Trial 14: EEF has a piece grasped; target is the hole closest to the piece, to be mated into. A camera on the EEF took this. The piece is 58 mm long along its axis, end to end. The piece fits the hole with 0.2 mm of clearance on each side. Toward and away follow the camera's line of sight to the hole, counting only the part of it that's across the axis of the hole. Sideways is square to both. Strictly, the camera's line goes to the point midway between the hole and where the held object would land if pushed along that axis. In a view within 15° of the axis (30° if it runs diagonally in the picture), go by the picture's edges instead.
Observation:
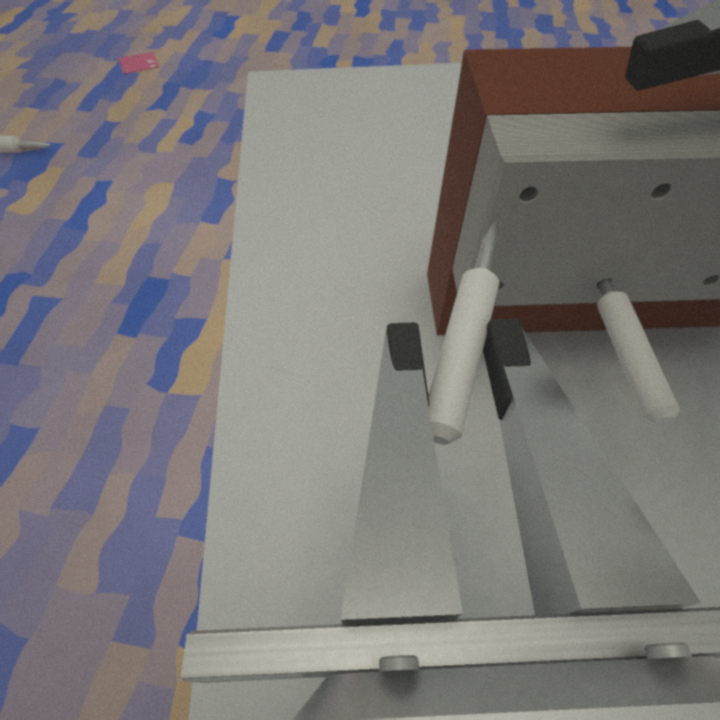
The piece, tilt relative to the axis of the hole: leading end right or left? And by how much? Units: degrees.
21.3° right

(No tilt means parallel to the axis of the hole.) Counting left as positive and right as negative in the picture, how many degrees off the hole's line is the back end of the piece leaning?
21.3°
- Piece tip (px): (496, 221)
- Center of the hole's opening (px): (529, 194)
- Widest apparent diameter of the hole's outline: 20 px
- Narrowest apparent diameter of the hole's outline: 13 px
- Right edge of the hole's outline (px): (538, 191)
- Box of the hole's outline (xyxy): [519, 187, 538, 202]
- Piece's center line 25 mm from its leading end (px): (474, 302)
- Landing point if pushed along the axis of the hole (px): (491, 206)
